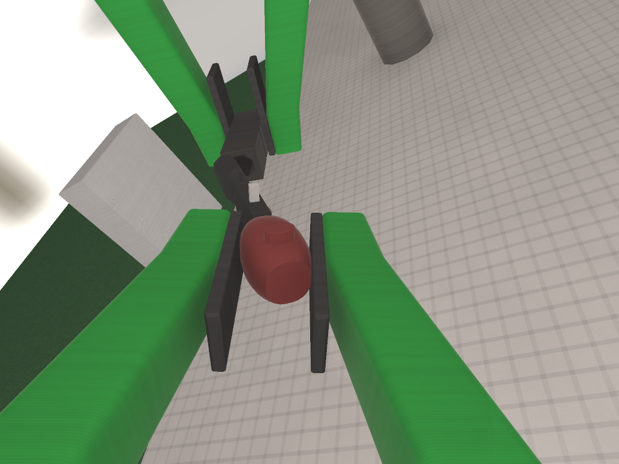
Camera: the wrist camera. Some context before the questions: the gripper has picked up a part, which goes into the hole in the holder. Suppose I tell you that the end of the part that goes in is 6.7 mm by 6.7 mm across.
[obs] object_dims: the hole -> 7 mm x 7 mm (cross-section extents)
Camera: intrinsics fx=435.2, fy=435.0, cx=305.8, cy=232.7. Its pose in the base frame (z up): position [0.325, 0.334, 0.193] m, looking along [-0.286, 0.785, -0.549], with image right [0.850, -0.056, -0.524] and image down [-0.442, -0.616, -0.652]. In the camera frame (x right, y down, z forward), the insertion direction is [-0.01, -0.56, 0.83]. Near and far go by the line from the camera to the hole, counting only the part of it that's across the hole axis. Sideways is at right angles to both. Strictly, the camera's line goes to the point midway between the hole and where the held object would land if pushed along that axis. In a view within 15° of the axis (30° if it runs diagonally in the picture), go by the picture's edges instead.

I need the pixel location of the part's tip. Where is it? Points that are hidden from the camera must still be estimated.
x=225, y=166

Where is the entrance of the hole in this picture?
x=241, y=166

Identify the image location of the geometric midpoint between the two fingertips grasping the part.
x=276, y=237

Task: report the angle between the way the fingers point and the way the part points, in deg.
20

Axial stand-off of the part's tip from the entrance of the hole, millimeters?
6 mm

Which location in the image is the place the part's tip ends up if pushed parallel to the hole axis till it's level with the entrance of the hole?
x=227, y=157

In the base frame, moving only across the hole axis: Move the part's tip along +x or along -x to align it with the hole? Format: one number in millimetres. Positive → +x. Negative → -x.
2

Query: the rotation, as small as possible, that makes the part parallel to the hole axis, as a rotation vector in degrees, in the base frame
[-9, -2, -18]

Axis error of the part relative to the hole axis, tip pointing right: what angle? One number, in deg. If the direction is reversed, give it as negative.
-18

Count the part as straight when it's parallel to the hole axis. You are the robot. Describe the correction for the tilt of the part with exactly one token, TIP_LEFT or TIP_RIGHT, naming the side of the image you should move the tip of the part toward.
TIP_RIGHT

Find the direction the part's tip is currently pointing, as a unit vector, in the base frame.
[-0.31, 0.95, 0.07]

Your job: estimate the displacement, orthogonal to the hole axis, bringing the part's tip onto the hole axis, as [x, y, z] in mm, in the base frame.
[1.8, -0.4, -4.7]

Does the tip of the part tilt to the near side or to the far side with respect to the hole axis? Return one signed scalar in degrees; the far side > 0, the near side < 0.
9

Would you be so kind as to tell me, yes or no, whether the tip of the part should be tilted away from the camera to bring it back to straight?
No

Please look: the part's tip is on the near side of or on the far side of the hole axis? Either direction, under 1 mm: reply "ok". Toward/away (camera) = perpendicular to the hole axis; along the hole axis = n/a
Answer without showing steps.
near side

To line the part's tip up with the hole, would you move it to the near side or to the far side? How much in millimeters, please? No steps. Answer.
1 mm to the far side

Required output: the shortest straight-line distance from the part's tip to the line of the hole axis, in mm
5
